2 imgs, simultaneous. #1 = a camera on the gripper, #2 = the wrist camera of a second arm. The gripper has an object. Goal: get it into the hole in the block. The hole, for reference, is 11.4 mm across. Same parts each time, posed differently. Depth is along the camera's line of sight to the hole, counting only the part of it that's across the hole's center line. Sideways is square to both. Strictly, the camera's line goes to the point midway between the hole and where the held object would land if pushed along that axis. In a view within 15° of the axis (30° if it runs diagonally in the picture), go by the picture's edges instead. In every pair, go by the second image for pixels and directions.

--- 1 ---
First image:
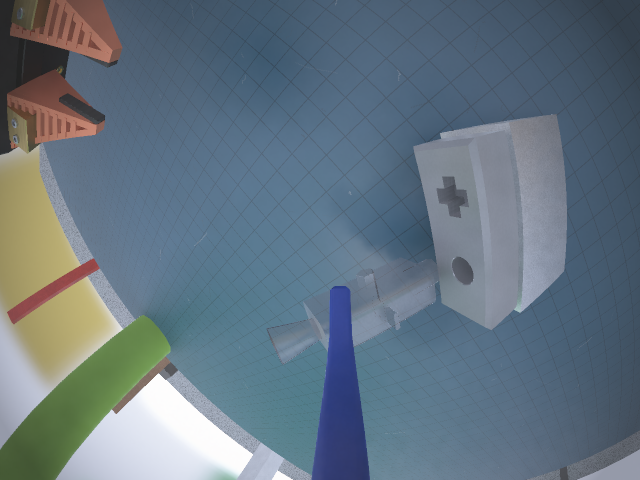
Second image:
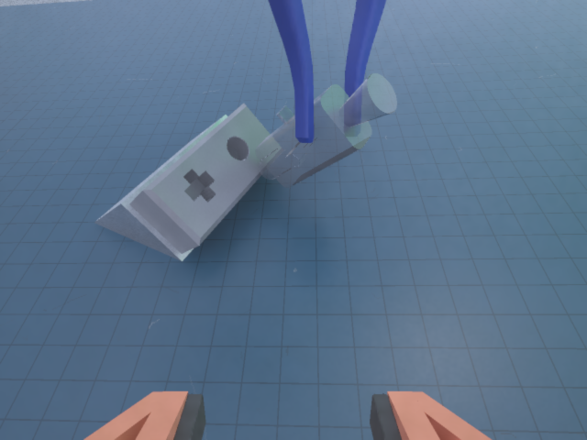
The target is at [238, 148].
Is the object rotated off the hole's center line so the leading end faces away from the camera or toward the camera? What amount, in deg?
Away, 2°
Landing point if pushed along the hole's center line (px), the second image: [266, 170]

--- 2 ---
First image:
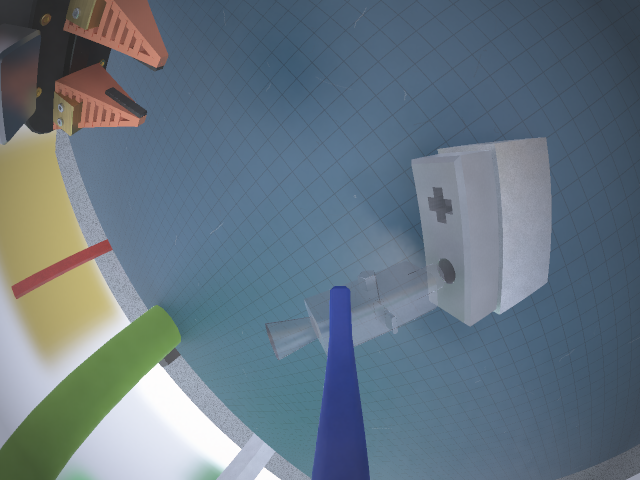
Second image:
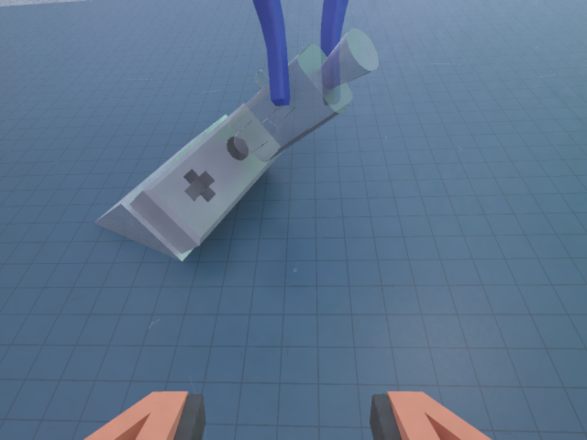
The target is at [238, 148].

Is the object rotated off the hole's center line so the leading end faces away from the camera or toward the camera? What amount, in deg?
0°
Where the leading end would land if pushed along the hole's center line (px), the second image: [238, 148]

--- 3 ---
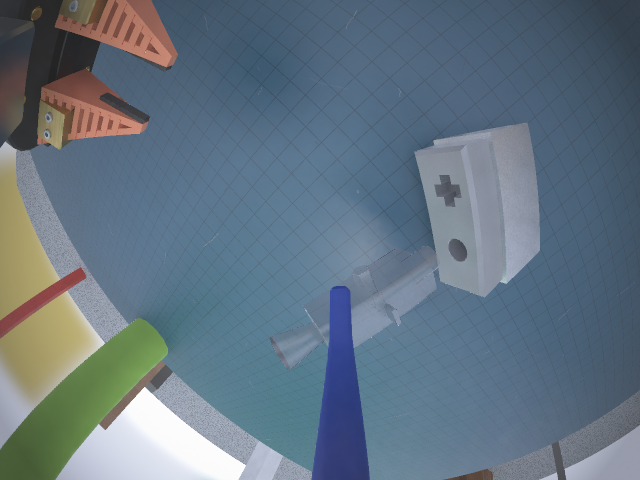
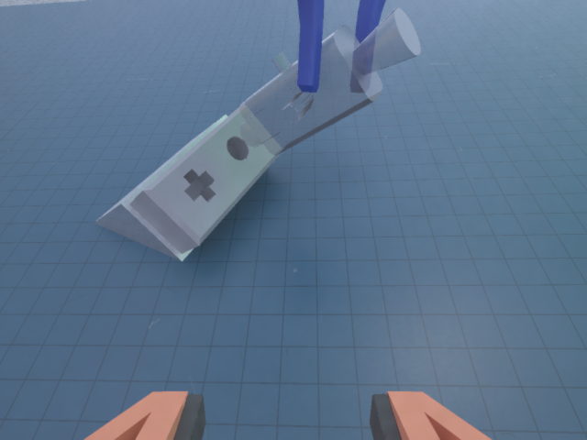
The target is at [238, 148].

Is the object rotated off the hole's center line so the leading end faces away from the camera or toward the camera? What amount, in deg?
Toward, 6°

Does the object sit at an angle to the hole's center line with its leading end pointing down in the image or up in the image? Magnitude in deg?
Up, 4°
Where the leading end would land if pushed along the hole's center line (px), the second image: [227, 153]

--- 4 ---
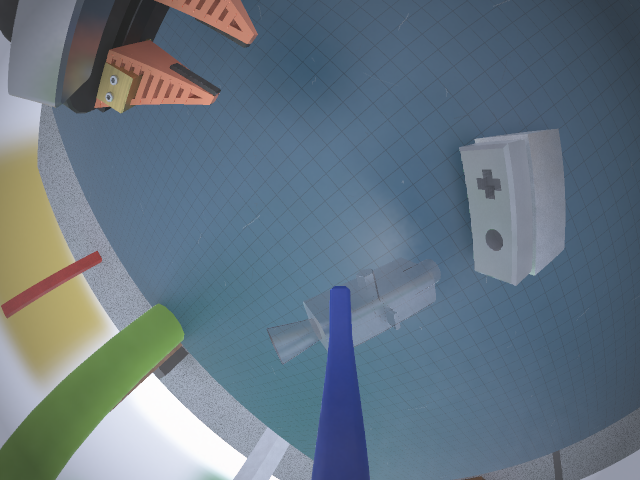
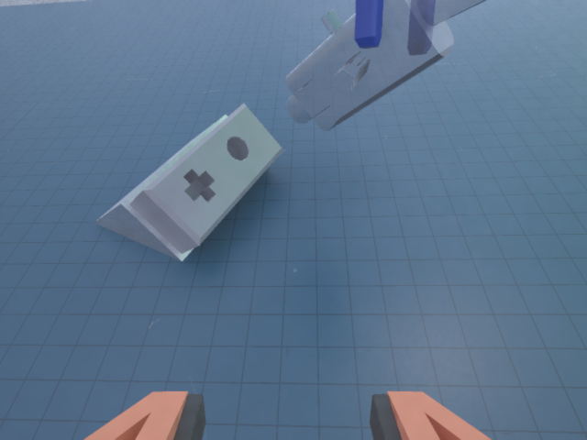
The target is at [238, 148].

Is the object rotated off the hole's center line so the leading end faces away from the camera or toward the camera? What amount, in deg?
0°

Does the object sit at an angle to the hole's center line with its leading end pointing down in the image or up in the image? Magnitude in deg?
0°
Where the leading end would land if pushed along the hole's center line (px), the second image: [239, 154]

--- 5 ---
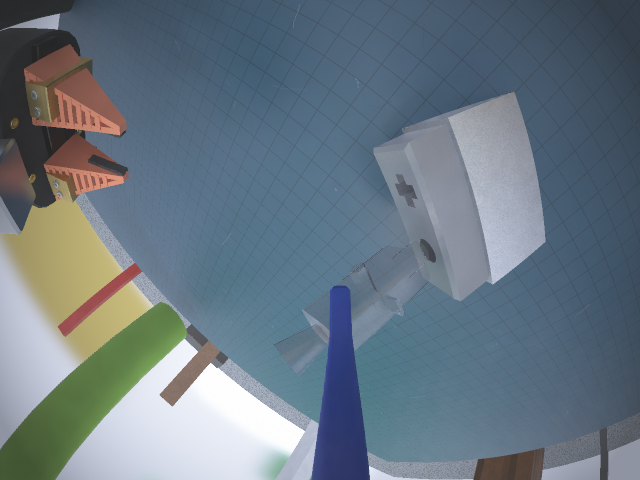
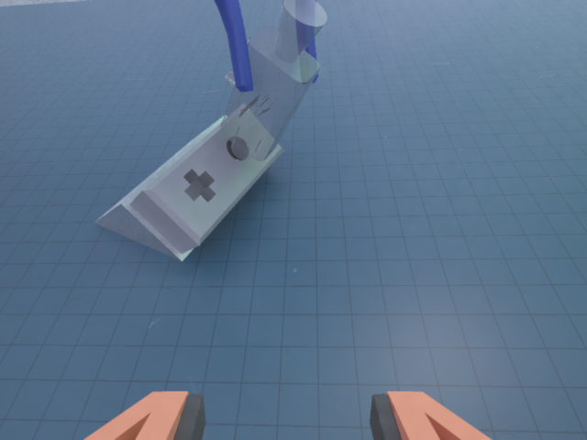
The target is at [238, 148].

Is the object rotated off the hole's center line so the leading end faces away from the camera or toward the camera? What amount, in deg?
Away, 3°

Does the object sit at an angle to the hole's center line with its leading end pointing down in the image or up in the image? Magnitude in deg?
Down, 18°
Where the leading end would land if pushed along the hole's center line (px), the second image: [239, 152]
